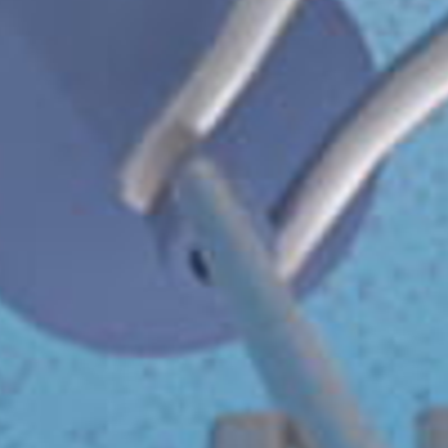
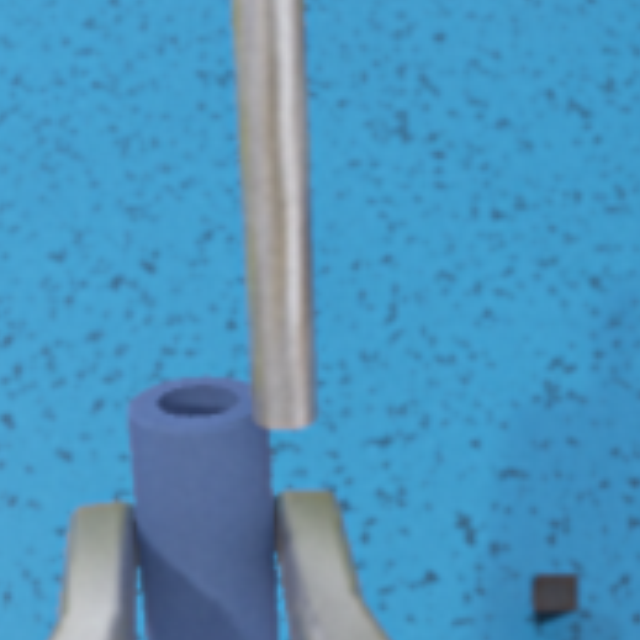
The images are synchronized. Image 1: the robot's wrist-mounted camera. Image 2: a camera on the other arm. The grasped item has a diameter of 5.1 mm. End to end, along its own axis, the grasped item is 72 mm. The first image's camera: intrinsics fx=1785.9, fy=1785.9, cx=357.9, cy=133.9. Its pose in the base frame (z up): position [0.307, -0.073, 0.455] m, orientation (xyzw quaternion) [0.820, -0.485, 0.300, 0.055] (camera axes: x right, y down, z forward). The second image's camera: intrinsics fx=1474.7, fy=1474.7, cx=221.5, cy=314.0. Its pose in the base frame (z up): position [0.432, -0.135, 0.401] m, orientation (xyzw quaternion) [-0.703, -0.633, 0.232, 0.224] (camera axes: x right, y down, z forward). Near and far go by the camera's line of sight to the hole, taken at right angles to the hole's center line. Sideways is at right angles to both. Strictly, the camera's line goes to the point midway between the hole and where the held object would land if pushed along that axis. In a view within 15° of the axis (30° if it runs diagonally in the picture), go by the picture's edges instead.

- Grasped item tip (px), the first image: (196, 185)
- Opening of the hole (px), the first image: (222, 257)
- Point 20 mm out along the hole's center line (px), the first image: (262, 335)
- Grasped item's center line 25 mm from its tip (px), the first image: (244, 276)
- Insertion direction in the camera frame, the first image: [-0.24, -0.27, 0.93]
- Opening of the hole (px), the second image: (197, 400)
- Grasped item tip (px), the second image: (285, 415)
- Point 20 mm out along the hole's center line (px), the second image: (181, 146)
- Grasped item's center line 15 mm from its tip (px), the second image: (277, 221)
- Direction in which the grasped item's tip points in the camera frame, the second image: [0.05, 0.94, 0.33]
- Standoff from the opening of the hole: 0.2 mm
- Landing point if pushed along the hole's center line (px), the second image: (285, 417)
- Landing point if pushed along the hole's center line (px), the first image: (196, 184)
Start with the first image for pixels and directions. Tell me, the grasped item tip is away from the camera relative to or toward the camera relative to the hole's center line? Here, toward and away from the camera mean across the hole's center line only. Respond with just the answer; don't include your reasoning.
Toward
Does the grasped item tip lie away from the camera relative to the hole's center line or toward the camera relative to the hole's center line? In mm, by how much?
7.8 mm toward
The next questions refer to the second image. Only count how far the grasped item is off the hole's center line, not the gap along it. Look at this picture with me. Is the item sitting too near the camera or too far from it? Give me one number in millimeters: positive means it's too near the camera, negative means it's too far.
+4.2 mm
